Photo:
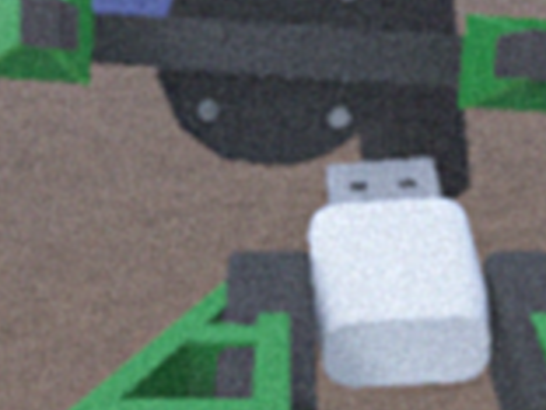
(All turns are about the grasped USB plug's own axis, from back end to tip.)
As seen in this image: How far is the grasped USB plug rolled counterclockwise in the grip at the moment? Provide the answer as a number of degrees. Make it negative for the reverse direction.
4
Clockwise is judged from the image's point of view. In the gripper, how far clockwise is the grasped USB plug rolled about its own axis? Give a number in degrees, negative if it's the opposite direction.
-4
